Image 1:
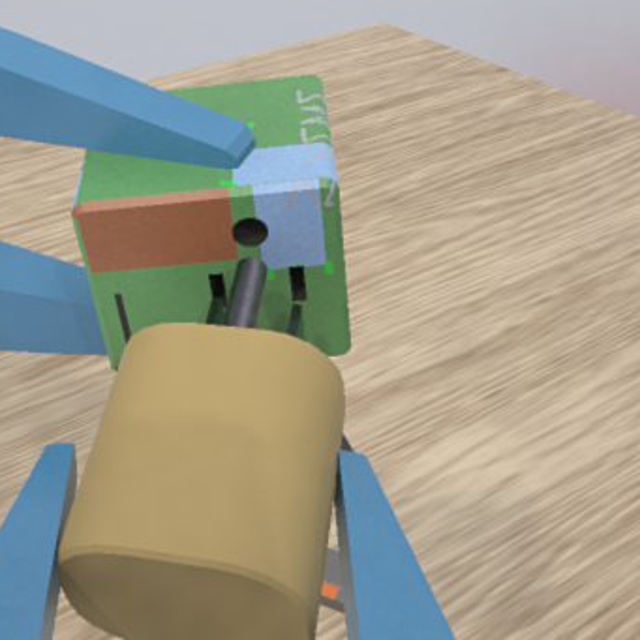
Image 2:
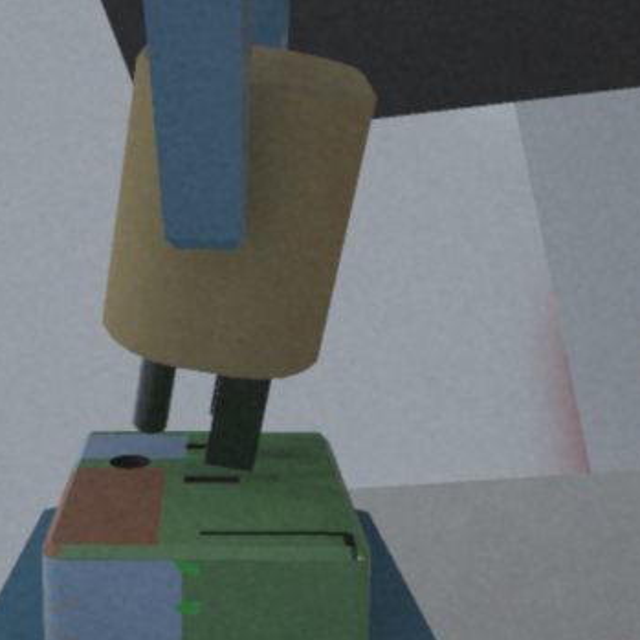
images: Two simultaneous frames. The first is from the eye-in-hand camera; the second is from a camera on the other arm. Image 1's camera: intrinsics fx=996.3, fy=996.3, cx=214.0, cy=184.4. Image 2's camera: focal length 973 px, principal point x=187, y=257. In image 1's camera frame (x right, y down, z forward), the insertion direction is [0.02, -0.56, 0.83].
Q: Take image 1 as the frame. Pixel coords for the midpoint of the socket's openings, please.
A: x=254, y=262
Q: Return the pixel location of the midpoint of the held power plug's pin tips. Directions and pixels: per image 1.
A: x=256, y=291
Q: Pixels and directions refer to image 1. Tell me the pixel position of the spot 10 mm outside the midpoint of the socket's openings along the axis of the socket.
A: x=255, y=304
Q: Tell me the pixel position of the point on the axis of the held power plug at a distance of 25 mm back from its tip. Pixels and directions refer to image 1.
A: x=224, y=430
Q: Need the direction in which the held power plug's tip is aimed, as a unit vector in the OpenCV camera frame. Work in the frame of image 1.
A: [0.20, -0.69, 0.70]
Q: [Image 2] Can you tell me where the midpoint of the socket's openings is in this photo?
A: x=173, y=461
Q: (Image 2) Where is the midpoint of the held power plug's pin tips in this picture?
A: x=192, y=434
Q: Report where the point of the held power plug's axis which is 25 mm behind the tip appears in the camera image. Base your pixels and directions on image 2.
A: x=222, y=262
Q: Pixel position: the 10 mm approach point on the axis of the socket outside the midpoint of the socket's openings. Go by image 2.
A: x=173, y=390
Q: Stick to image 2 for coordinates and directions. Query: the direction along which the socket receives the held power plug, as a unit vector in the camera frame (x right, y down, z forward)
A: [0.00, 0.99, 0.15]
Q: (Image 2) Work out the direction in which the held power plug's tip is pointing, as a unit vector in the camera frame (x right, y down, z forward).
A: [-0.15, 0.92, 0.35]
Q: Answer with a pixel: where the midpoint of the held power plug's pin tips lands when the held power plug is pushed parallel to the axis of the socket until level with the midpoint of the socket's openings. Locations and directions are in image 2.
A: x=192, y=462
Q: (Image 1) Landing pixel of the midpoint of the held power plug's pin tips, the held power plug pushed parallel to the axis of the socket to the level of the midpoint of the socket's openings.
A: x=255, y=275
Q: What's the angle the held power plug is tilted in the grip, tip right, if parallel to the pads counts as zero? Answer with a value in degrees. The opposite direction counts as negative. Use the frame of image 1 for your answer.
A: 10.6
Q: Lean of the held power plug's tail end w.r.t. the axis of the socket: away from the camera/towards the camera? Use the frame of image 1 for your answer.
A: away
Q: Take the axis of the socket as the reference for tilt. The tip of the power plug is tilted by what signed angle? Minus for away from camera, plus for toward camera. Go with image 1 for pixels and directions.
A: +10.3°
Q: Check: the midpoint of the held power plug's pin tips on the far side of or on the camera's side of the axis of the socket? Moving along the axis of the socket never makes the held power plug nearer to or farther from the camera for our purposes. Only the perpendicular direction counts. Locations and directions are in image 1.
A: far side
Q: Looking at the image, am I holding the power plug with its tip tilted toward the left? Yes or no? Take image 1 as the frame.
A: No
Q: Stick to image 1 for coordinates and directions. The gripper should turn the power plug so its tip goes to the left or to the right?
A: So the tip goes to the left.
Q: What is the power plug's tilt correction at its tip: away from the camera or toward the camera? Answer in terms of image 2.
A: The tip needs 12.5° toward the camera.
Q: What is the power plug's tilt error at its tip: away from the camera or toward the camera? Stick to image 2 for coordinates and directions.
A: The tip is off by 12.5° away from the camera.
